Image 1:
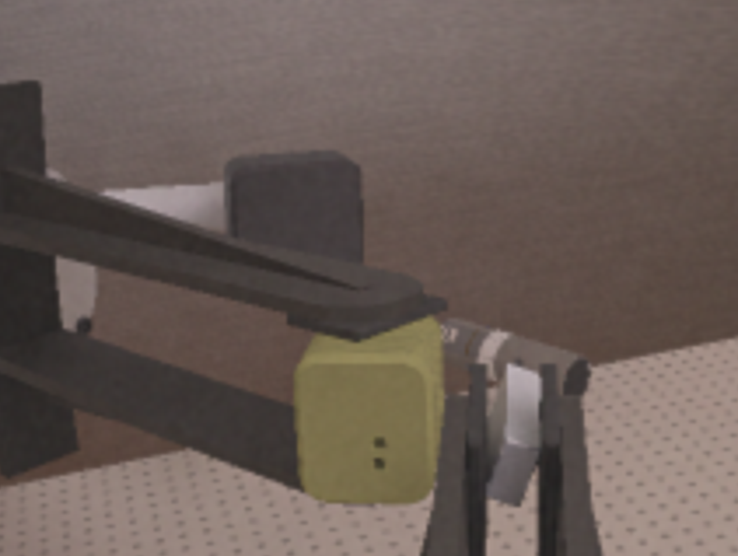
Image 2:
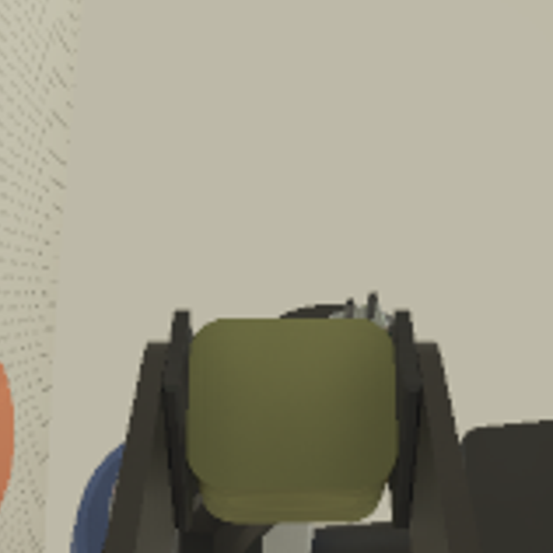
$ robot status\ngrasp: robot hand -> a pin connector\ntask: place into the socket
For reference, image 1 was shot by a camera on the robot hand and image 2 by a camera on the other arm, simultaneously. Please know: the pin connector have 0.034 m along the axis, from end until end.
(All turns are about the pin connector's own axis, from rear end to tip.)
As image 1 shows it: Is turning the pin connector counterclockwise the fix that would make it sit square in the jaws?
Yes

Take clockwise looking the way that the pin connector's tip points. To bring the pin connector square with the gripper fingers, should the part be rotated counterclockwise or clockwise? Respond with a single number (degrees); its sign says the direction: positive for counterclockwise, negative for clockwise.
+19

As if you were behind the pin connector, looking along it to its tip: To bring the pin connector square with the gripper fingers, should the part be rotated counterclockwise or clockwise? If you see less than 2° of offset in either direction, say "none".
Counterclockwise

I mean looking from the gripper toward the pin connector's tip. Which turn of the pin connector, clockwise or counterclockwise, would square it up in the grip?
Counterclockwise
